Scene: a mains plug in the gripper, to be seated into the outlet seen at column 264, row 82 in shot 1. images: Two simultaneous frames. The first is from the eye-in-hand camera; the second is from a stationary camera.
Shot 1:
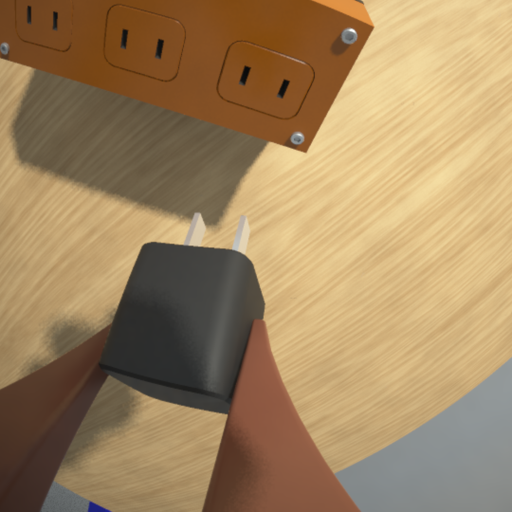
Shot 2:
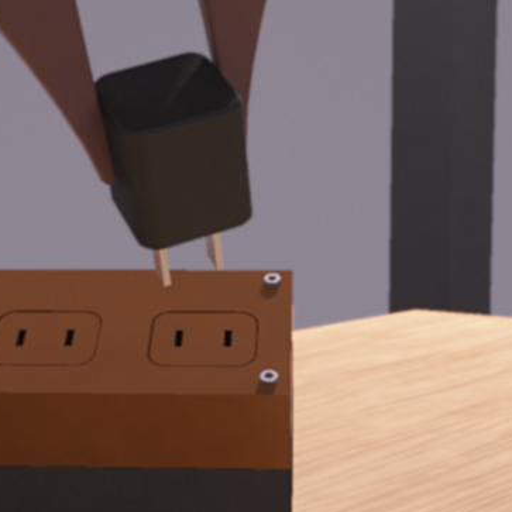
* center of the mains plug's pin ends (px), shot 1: [222, 221]
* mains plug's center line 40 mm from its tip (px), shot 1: [184, 367]
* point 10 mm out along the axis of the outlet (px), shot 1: [259, 98]
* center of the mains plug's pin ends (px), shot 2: [189, 271]
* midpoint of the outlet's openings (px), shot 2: [203, 338]
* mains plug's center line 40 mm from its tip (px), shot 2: [169, 119]
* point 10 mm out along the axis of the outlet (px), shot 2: [201, 308]
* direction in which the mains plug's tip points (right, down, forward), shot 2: [0.10, 0.77, 0.63]
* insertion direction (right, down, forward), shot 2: [0.04, 0.77, 0.63]
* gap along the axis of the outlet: 38.0 mm
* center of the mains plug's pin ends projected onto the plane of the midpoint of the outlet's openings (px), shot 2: [197, 395]
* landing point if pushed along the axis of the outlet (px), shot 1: [244, 134]

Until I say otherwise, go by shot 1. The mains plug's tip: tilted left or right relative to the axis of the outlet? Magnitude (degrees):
right, 3.3°

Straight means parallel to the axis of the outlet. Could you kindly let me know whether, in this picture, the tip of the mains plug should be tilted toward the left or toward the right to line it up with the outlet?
The tip should be tilted toward the left.

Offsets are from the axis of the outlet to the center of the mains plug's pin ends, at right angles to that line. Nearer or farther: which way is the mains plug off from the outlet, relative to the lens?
Farther

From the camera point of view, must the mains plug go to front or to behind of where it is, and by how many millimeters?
To front, 21.8 mm

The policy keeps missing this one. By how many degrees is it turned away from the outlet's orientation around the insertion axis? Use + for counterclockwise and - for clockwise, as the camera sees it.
23.8°

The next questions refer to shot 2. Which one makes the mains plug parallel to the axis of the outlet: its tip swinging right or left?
left

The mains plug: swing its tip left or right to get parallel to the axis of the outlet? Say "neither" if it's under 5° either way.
neither

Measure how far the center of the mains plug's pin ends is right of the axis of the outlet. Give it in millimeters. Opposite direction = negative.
-2.3

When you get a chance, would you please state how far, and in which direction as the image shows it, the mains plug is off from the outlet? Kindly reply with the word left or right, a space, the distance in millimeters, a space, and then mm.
left 2.3 mm
